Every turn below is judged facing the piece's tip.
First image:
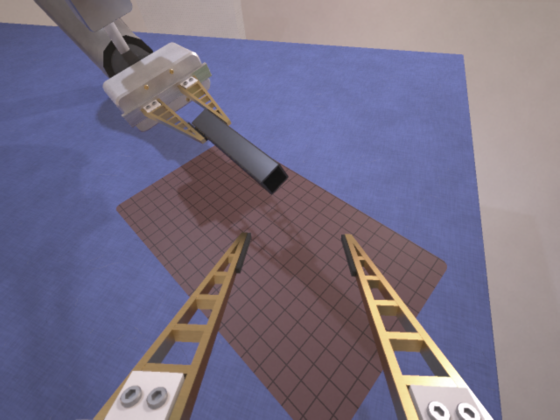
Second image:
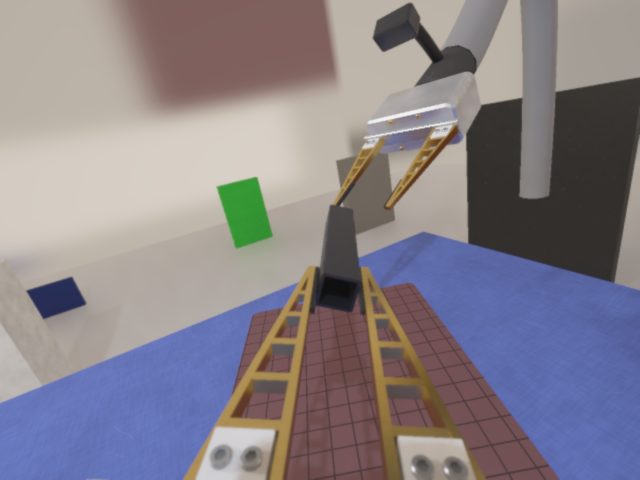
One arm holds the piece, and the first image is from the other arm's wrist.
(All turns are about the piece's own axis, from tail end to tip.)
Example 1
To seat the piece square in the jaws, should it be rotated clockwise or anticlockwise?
Clockwise

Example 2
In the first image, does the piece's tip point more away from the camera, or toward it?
Toward

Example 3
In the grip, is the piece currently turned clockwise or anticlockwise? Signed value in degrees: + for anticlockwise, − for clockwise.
12
